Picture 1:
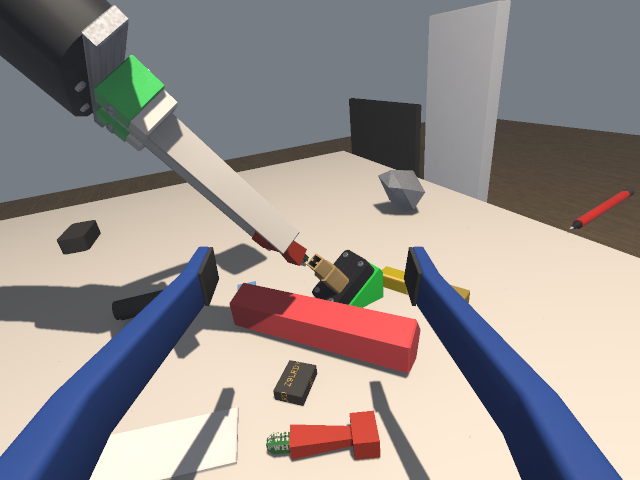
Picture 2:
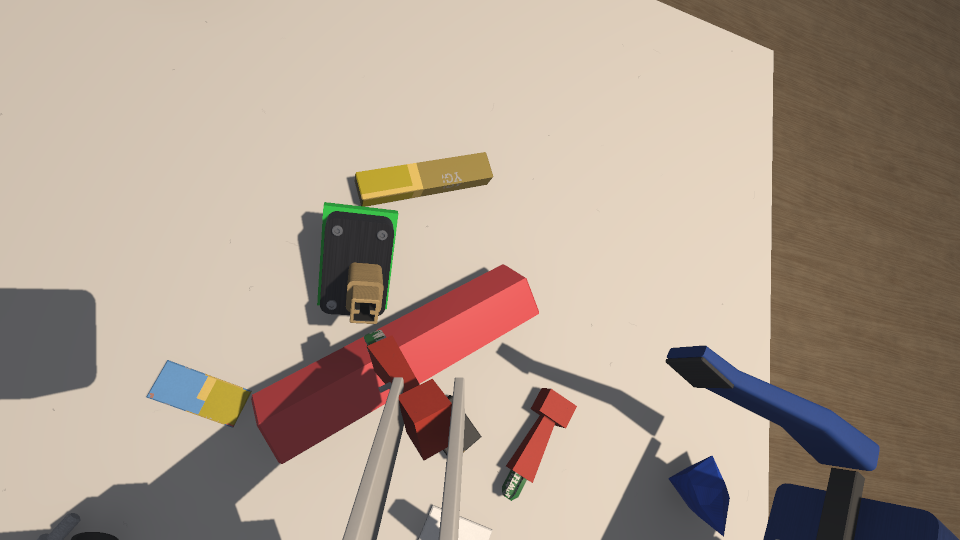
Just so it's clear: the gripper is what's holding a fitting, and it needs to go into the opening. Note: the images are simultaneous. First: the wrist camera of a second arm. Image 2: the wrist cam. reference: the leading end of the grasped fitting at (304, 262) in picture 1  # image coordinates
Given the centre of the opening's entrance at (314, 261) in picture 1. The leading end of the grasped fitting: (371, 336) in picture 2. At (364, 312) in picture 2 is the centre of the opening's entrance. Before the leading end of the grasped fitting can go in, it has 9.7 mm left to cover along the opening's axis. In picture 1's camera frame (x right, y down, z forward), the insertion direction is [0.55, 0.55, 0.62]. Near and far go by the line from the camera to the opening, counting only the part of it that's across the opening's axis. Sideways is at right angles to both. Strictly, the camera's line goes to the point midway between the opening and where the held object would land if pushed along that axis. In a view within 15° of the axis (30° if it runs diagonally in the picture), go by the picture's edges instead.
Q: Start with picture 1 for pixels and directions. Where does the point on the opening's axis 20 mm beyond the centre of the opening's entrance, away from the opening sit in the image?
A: (299, 246)
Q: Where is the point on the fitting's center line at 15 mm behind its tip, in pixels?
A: (296, 254)
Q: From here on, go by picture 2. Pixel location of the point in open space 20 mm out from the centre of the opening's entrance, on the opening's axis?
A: (364, 336)
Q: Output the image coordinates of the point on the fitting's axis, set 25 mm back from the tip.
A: (395, 371)
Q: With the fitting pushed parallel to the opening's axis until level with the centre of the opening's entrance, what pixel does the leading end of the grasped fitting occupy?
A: (371, 324)
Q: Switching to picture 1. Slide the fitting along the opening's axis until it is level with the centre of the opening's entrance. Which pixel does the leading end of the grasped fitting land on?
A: (312, 268)
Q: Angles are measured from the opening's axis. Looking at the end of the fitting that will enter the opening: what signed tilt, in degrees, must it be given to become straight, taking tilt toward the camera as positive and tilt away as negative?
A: 19°
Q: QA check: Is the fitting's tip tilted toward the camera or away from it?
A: The tip is tilted 19° away from the camera.
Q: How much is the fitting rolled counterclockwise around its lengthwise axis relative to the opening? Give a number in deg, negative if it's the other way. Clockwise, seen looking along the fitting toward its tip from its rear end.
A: 19
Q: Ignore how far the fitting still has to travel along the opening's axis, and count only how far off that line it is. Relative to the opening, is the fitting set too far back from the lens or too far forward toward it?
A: Too far forward toward the lens, 3.6 mm.
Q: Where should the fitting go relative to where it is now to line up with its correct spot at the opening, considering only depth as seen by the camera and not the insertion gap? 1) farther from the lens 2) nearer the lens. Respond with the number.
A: 1
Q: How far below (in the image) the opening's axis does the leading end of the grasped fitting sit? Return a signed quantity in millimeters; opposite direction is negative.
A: 5.5
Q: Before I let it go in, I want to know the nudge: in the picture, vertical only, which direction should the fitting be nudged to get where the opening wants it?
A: Up
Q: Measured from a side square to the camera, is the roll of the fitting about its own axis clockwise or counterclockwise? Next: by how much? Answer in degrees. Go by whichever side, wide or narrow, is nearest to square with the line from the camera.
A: Unclear from this view: somewhere between 5° counterclockwise and 42° counterclockwise. I'd look again from closer, or from another side.
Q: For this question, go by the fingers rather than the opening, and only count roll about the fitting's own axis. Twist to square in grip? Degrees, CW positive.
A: +6°
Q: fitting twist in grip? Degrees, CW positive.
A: -6°
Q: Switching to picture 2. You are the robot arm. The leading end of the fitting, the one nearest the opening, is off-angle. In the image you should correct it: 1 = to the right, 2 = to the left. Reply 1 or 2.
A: 1
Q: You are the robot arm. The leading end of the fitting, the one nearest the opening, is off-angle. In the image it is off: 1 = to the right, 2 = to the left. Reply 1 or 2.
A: 2
